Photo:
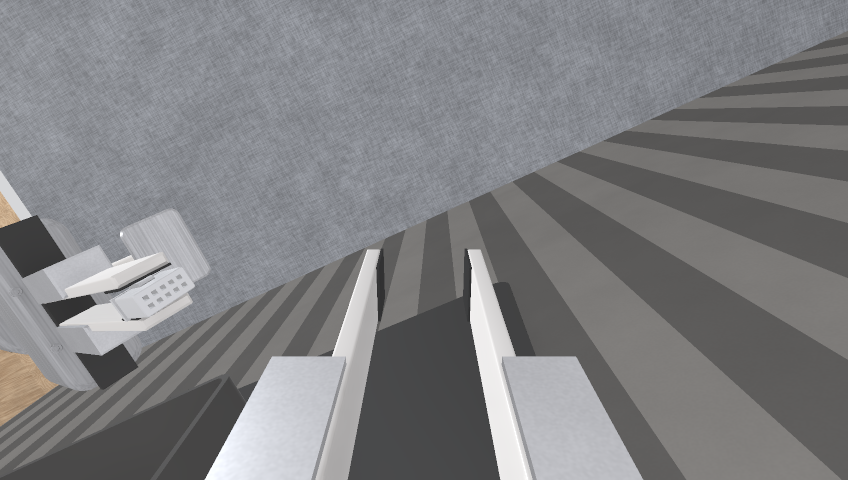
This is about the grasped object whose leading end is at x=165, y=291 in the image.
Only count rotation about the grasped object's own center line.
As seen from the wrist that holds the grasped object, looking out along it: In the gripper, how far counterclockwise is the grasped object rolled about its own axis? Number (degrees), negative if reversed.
-3

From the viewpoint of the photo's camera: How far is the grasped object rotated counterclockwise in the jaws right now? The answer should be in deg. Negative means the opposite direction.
3
